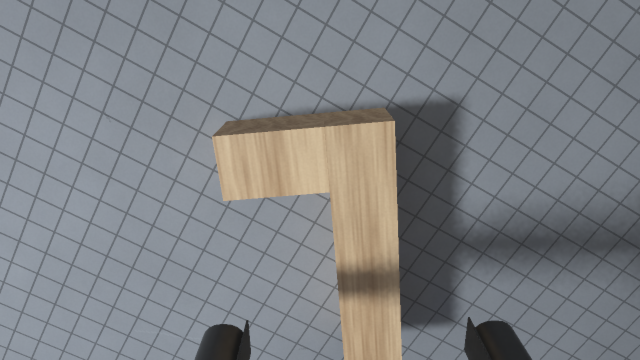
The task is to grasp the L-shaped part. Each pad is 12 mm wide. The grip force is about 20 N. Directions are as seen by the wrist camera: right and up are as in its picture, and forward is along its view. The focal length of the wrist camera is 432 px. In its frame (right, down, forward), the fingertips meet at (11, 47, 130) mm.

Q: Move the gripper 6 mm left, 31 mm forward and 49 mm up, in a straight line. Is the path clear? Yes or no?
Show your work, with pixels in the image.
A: Path of the gripper's tip: (357, 334) to (333, 173)
Height above the table: 49 mm to 3 mm
After 45 mm, a finger hits the L-shaped part at (227, 192).
Answer: No

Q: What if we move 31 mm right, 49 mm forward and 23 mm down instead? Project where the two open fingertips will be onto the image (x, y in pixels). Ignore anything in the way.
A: (343, 348) and (500, 346)

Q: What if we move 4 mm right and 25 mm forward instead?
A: (272, 311) and (454, 308)
